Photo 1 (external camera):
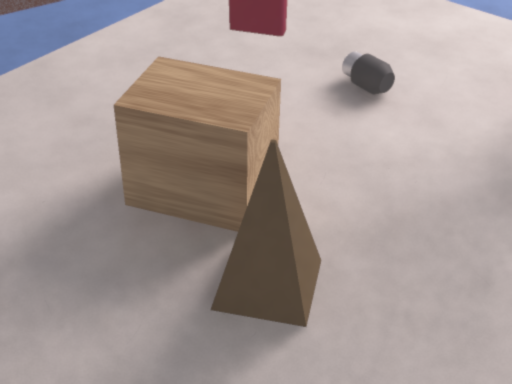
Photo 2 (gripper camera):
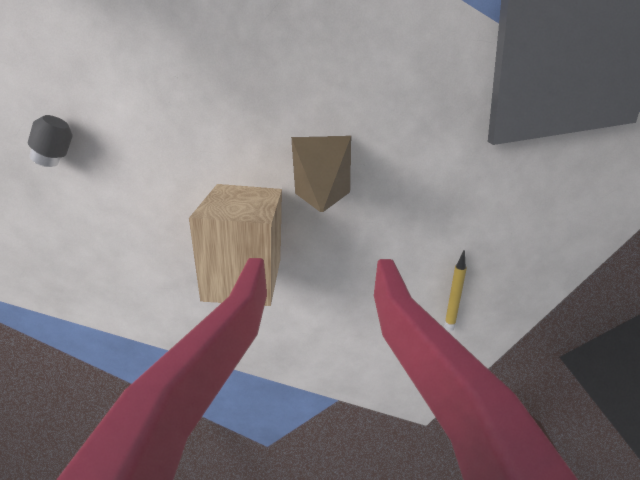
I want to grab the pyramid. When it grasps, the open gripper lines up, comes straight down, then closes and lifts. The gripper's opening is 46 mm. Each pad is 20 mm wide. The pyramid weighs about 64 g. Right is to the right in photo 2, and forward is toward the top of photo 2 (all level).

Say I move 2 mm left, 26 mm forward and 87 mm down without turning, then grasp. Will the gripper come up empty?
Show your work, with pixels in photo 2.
Open fingertips: [281, 158] and [356, 159]
Their height above the table: 67 mm
Way in: clear.
Between the pads: nothing. They close 8 mm to the side of it.
Answer: Yes.

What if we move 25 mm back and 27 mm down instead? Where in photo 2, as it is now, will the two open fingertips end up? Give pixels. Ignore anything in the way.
[277, 285] and [364, 286]

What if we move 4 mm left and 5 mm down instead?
[257, 270] and [363, 271]

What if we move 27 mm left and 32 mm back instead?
[214, 333] and [312, 334]

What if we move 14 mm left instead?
[232, 277] and [342, 278]
